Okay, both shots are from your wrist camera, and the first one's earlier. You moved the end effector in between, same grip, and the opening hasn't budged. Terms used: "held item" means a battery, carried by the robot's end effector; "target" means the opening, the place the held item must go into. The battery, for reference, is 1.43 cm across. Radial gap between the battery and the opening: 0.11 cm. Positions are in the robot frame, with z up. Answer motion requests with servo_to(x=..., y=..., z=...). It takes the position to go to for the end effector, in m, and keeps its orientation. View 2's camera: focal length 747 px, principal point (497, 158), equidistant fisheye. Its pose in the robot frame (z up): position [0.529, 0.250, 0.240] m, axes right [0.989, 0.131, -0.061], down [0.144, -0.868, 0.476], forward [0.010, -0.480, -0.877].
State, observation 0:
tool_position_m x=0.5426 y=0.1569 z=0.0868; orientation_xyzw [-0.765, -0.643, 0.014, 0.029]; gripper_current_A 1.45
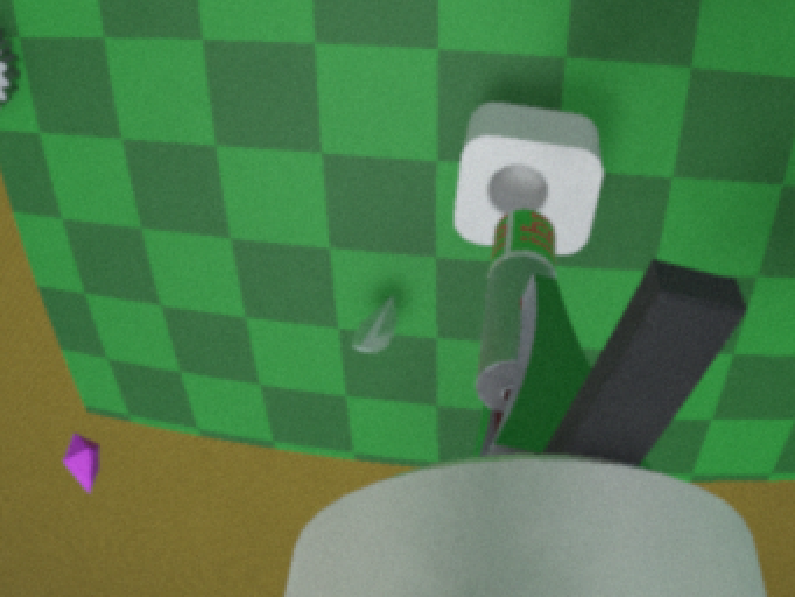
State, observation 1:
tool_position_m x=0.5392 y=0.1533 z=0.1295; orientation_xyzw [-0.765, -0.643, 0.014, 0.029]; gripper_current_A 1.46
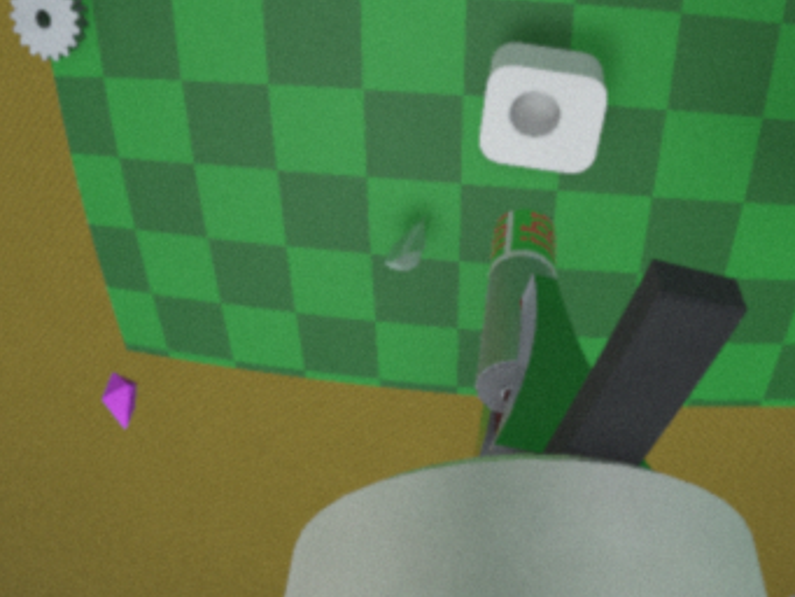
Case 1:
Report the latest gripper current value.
1.46 A
